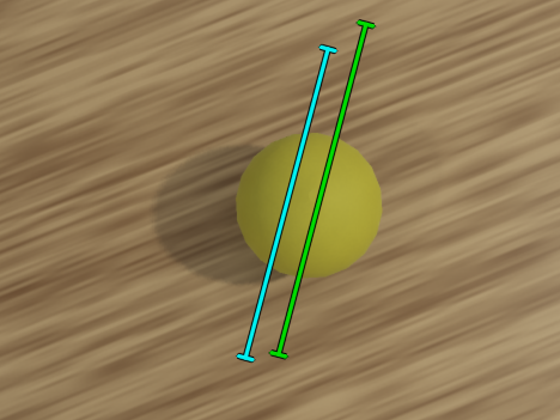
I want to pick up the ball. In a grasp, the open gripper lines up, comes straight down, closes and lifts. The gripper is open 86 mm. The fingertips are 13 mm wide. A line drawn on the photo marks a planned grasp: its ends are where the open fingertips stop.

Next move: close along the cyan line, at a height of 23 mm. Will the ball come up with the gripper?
Yes.
